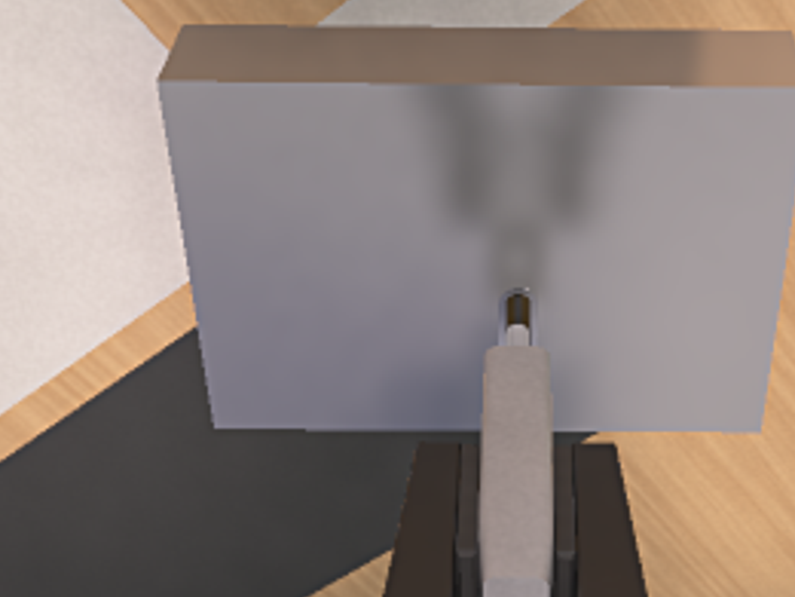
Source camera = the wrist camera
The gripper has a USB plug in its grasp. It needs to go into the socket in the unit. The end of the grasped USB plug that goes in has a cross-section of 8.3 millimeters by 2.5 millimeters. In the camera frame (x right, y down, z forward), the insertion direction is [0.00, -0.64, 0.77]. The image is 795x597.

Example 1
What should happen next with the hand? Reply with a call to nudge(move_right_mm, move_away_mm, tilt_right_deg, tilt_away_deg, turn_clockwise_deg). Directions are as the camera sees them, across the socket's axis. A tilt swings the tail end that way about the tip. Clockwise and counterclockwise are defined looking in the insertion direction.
nudge(0.1, -0.1, 0, 0, 0)
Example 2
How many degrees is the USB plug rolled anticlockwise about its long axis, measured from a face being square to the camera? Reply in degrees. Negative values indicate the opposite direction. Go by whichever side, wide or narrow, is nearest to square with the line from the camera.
0.1
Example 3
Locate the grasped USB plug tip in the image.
[517, 353]
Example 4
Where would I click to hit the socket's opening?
[518, 325]
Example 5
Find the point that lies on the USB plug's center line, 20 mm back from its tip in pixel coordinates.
[516, 467]
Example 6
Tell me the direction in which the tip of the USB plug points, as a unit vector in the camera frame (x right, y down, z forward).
[0.00, -0.64, 0.77]
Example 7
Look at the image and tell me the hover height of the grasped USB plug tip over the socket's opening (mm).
5
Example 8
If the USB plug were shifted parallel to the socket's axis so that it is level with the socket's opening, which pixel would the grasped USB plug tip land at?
[517, 325]
